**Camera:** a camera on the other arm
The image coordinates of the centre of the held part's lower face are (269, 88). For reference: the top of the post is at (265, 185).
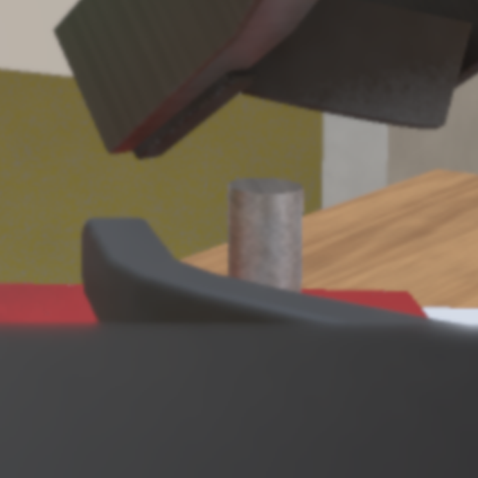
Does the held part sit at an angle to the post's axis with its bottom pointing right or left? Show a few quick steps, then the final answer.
Bottom at (269, 88)
10 mm back along its center line: (286, 19)
If it were straight, that would be at (270, 18)
The difference has a component of 16.3 px right
At about 7.47 px/mm, that's 16.3 / 7.47 = 2.2 mm
Its top leans asin(2.2 / 10) = 13° that way, so its bottom points left
Answer: left
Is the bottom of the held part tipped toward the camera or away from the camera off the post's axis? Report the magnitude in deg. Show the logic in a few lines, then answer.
If it were straight, the held part would be seen about 81° from end-on
It's seen about 86° from end-on
Its top leans 86 - 81 = 5° away from the camera, so its bottom points toward the camera
Answer: toward, 5 deg
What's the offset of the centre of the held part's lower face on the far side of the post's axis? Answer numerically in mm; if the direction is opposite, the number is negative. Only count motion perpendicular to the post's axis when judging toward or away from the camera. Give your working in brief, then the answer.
Bottom at (269, 88), post at (265, 185)
Gap along the axis ≈ 11.0 mm
Pushed straight on, it lands at (268, 164)
Its miss has a component of 21.4 px away from the camera
Scale that way ≈ 1.56 px/mm
Offset = 21.4 / 1.56 = 13.7 mm
Answer: +13.7
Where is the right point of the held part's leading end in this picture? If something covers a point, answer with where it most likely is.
(442, 128)
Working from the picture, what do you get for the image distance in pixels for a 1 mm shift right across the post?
7.9
